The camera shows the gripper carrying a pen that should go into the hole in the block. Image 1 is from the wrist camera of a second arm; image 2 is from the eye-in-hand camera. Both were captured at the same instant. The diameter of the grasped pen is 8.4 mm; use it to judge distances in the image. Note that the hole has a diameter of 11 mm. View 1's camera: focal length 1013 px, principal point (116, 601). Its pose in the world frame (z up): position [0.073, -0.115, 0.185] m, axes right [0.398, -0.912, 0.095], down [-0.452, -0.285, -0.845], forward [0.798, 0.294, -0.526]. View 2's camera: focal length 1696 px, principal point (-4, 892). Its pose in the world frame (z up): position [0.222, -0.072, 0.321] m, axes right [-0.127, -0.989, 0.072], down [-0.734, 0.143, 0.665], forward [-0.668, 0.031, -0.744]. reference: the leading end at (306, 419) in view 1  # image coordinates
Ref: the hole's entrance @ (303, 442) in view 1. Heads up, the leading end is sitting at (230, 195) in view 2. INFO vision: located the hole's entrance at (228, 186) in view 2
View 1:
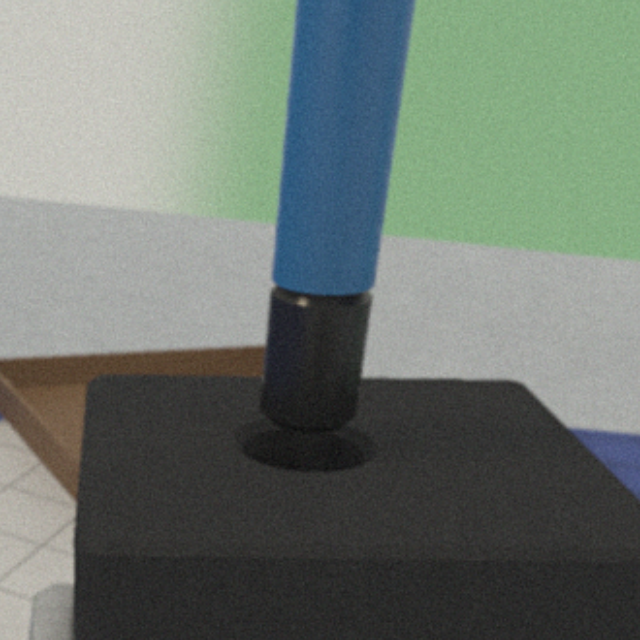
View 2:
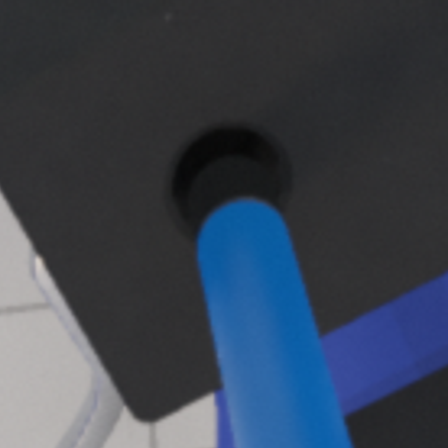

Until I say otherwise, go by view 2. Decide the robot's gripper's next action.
It's lined up and straight, so push it straight in.
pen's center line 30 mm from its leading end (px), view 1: (351, 30)
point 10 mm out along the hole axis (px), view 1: (316, 332)
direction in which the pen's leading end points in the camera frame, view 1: [-0.01, 0.85, 0.52]
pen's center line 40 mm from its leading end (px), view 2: (277, 387)
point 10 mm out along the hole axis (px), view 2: (238, 227)
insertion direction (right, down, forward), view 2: [0.00, -0.69, 0.72]
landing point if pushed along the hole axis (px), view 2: (228, 186)
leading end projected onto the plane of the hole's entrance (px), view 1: (303, 442)
